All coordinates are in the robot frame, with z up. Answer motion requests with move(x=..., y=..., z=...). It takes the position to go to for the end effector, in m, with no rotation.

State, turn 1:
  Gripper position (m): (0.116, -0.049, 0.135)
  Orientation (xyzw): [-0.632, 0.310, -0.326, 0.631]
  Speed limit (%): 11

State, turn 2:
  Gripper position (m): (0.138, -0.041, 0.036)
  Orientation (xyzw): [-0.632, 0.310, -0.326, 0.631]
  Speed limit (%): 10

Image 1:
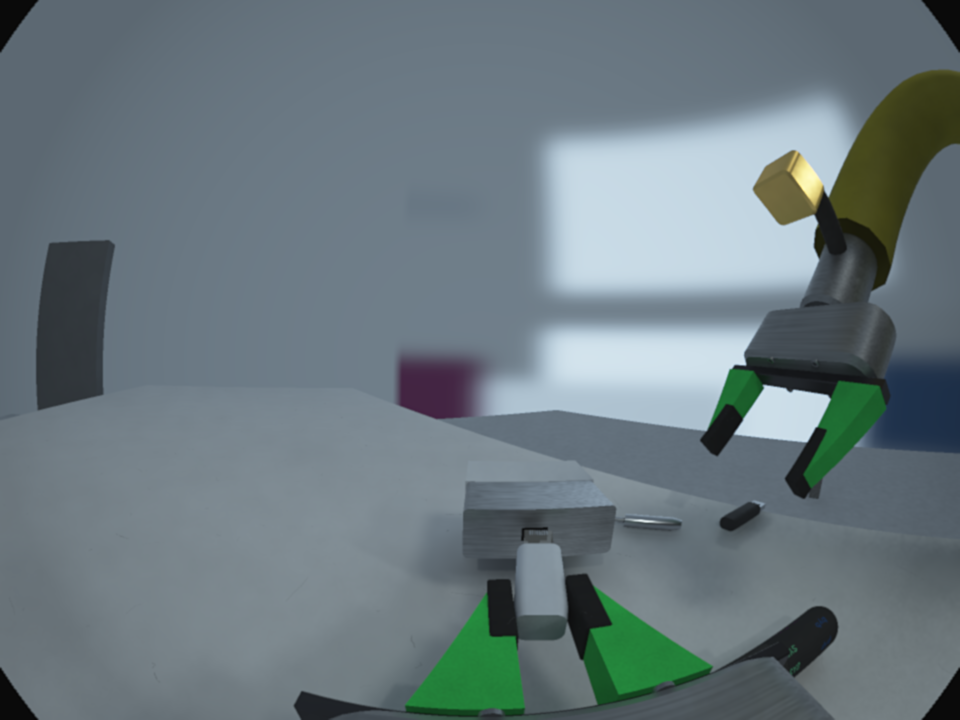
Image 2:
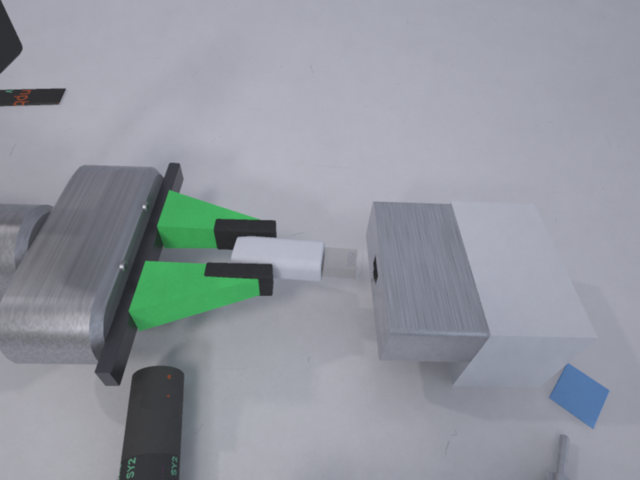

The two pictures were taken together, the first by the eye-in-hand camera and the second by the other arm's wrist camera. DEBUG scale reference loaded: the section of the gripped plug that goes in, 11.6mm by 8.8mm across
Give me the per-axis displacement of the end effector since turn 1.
(0.022, 0.008, -0.099)

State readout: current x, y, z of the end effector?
(0.138, -0.041, 0.036)

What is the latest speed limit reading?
10%
